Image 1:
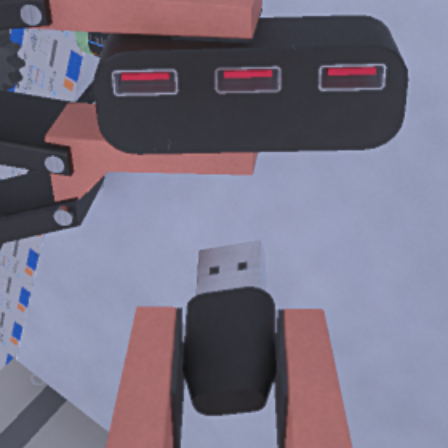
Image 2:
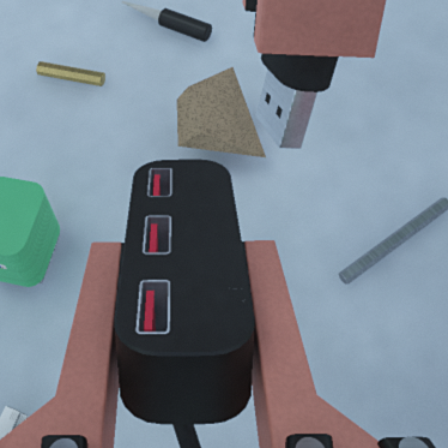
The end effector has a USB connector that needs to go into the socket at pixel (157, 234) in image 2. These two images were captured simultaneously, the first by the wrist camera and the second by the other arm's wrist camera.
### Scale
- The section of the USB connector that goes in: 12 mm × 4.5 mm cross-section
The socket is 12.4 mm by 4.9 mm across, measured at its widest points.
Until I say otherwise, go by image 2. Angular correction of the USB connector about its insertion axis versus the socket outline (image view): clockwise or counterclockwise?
clockwise
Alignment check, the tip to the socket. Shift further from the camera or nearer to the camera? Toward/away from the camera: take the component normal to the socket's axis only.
Further
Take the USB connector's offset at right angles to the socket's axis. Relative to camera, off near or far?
Near
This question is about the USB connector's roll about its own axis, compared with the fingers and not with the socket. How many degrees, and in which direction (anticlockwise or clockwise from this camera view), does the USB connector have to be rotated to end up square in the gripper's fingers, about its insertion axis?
16°, clockwise
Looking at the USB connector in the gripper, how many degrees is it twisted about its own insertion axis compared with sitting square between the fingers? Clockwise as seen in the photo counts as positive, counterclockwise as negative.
-16°
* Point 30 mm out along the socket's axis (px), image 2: (152, 103)
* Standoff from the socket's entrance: 25.5 mm
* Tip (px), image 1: (232, 251)
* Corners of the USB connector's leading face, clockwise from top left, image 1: (198, 249), (260, 239), (266, 254), (205, 264)
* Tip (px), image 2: (277, 132)
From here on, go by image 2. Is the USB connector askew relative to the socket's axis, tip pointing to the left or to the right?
Left
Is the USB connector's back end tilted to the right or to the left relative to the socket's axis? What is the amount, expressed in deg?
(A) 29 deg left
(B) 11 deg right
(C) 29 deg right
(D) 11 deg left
B
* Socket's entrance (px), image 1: (248, 80)
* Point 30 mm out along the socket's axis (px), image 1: (253, 160)
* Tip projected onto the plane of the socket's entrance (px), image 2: (271, 244)
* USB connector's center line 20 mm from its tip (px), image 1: (230, 343)
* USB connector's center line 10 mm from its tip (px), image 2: (290, 84)
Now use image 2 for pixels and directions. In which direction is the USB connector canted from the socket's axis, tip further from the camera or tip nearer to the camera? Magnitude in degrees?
1 deg further
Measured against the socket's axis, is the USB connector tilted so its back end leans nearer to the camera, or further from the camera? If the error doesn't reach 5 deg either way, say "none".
none
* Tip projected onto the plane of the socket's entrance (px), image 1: (230, 176)
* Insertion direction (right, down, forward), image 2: [0.02, 0.92, 0.38]
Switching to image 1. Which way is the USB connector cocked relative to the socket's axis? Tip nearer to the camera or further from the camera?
Nearer
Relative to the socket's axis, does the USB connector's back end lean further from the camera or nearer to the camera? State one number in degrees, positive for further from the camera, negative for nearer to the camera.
11
